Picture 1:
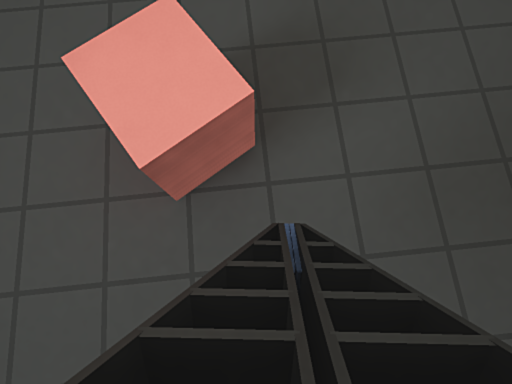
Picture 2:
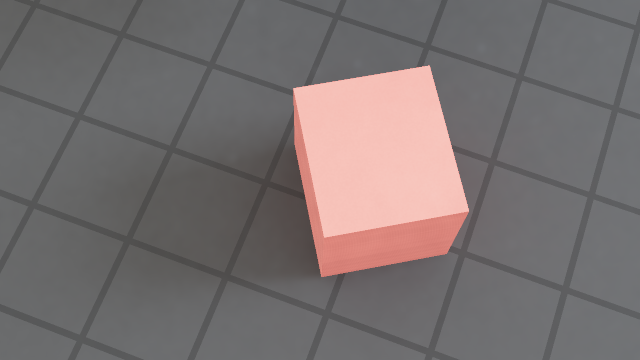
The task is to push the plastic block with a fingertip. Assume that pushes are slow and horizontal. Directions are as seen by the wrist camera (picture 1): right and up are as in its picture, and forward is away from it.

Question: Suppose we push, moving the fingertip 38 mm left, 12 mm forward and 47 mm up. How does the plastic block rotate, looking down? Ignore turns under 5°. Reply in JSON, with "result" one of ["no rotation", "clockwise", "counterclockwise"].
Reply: {"result": "no rotation"}

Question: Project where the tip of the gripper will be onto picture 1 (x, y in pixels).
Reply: (181, 107)

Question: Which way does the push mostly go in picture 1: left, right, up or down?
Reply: up

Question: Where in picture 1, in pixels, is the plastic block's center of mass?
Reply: (173, 108)

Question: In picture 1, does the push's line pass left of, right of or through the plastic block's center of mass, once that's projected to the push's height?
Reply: Through it

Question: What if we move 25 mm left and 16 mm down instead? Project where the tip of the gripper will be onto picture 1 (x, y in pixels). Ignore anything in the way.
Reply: (211, 290)

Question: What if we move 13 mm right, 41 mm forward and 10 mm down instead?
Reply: (307, 248)

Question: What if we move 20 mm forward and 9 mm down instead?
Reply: (282, 255)

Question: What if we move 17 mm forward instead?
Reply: (283, 233)

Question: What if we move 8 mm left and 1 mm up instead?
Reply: (264, 238)

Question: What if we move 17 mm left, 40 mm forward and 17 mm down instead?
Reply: (242, 264)
